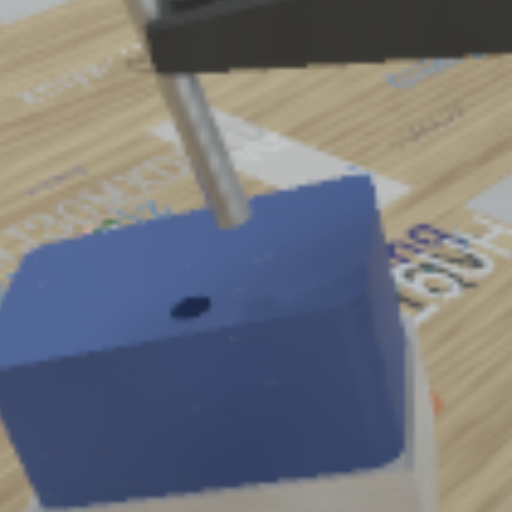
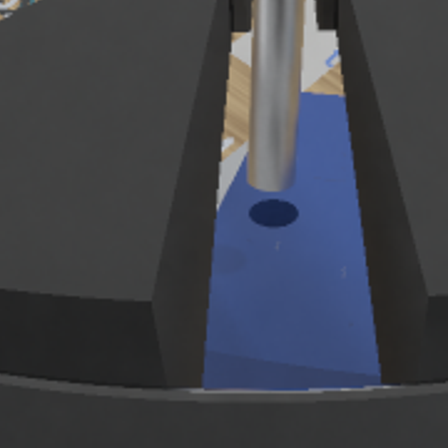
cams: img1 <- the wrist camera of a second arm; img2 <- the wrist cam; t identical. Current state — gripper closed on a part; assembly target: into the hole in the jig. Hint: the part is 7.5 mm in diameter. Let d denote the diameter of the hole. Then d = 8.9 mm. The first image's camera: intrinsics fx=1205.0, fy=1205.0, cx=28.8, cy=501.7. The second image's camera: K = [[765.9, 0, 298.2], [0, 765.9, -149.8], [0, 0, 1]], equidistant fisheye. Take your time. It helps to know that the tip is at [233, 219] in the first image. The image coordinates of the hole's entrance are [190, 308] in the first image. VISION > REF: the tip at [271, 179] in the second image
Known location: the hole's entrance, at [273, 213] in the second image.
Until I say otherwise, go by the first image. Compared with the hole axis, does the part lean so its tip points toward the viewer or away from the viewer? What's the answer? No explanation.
Toward

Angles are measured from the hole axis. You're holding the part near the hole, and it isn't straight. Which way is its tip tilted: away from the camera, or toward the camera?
toward

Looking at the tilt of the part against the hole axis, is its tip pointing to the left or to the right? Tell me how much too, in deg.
Right, 5.2 degrees

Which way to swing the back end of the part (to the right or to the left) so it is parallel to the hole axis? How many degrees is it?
Right, 5.2 degrees

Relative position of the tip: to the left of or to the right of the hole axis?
Right

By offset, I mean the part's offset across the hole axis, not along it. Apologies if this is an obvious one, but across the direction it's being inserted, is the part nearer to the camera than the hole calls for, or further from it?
nearer
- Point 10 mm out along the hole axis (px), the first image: [176, 267]
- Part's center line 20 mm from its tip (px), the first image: [197, 128]
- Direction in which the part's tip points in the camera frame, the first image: [0.43, 0.74, 0.51]
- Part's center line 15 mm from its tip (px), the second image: [275, 92]
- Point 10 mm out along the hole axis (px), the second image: [273, 168]
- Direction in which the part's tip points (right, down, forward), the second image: [-0.05, 1.00, 0.07]
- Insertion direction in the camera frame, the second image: [-0.02, 0.99, 0.16]
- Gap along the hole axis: 17 mm
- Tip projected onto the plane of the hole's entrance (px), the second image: [271, 259]
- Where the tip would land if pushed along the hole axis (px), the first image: [254, 289]

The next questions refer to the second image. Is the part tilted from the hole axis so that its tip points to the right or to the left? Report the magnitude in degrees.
Left, 2.0 degrees

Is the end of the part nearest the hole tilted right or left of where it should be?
left
